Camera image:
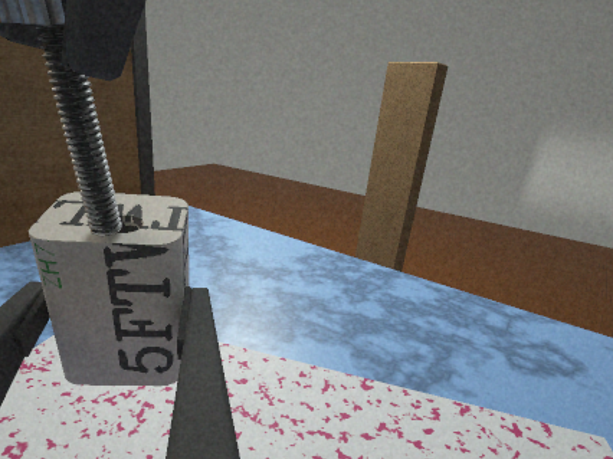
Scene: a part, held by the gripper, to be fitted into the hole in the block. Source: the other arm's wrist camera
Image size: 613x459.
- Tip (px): (106,229)
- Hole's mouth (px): (122,223)
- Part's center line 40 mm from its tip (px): (63,53)
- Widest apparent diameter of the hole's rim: 32 px
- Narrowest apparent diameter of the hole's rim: 13 px
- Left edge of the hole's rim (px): (106,225)
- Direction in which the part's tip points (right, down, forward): [-0.02, 0.81, 0.59]
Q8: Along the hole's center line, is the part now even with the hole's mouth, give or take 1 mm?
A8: Yes
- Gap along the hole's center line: 0.5 mm
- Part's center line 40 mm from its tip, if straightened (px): (83,53)
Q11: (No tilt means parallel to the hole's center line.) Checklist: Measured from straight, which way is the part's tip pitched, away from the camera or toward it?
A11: The tip is pitched 2° away from the camera.
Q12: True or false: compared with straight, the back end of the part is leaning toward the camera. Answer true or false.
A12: true
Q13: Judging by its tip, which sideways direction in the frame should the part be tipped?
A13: Left
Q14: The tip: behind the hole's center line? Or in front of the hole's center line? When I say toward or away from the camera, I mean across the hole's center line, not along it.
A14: In front
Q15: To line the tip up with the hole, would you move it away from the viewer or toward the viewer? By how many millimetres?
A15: Away, 3.5 mm
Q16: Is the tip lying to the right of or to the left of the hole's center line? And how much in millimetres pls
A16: Left, 4.2 mm
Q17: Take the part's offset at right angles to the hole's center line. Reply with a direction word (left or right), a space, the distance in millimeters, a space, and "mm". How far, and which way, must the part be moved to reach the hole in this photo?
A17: right 4.2 mm
